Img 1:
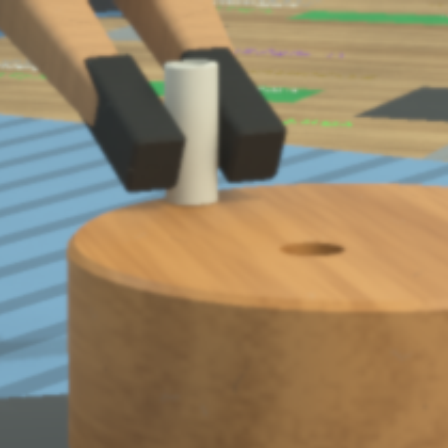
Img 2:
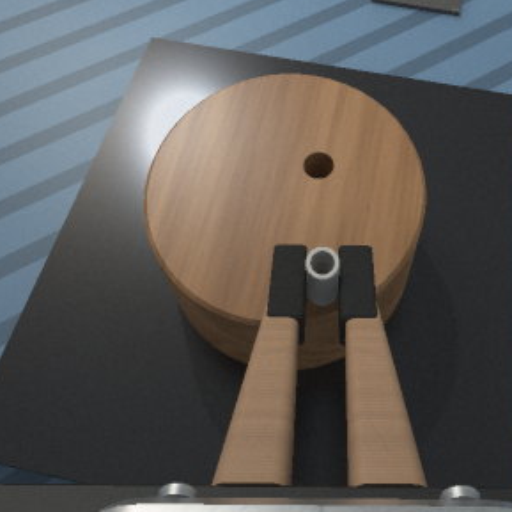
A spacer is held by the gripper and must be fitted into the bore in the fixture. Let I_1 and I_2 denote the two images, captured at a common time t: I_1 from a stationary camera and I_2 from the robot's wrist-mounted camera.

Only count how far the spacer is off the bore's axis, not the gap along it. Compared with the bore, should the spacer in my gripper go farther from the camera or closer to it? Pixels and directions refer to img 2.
It should go farther from the camera.
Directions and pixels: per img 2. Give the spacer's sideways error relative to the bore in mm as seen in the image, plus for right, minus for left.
+0.8 mm
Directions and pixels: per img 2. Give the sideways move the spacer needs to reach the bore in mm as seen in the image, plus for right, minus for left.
-0.8 mm
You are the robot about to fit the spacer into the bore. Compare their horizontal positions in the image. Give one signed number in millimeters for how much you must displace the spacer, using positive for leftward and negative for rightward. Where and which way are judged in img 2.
+0.8 mm
